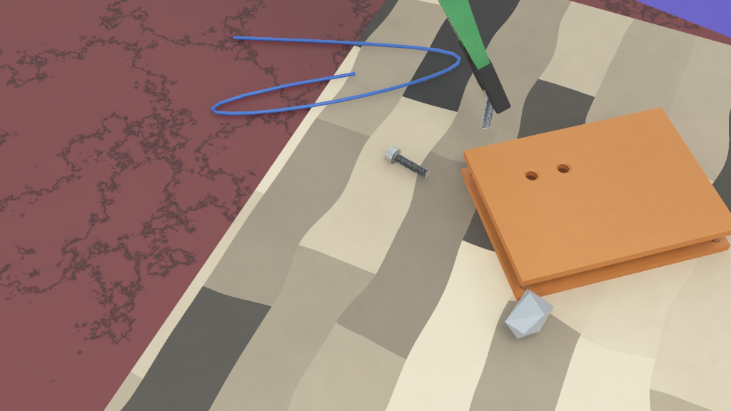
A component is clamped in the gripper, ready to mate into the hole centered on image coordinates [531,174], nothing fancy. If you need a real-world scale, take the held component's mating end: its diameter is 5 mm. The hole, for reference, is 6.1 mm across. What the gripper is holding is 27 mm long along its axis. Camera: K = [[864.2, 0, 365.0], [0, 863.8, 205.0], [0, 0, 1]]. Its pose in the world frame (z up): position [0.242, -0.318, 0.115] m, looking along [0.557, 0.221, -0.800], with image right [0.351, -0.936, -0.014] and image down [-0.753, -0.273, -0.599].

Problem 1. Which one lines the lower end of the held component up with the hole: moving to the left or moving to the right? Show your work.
Tip at (485, 126), hole at (531, 174)
Gap along the axis ≈ 12.0 mm
Pushed straight in, it lands at (483, 140)
Its miss has a component of 54.0 px to the left
Scale that way ≈ 1.88 px/mm
Offset = 54.0 / 1.88 = 28.7 mm
So: right
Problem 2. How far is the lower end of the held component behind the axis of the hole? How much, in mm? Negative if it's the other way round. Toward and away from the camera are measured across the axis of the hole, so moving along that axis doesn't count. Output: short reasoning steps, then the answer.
Tip at (485, 126), hole at (531, 174)
Gap along the axis ≈ 12.0 mm
Pushed straight in, it lands at (483, 140)
Its miss has a component of 24.8 px away from the viewer
Scale that way ≈ 1.41 px/mm
Offset = 24.8 / 1.41 = 17.6 mm
So: +17.6
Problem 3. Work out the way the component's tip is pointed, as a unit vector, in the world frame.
[-0.13, 0.04, -0.99]
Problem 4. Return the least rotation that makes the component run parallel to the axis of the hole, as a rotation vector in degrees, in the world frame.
[-2, -8, 0]
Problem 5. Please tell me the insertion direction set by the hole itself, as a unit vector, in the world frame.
[0.00, 0.00, -1.00]
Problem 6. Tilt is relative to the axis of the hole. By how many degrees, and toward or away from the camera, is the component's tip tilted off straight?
7 degrees, toward the camera.
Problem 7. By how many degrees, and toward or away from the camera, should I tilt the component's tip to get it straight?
7 degrees, away from the camera.
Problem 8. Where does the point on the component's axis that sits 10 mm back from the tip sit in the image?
(488, 111)
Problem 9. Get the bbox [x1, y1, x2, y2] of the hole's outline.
[526, 169, 537, 178]
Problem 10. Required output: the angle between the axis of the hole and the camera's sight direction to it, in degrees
40
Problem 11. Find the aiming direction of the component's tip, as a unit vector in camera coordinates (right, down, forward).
[-0.07, 0.68, 0.73]
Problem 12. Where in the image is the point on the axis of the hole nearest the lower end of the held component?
(535, 159)
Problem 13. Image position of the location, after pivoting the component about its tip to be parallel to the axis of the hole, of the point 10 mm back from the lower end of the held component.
(487, 113)
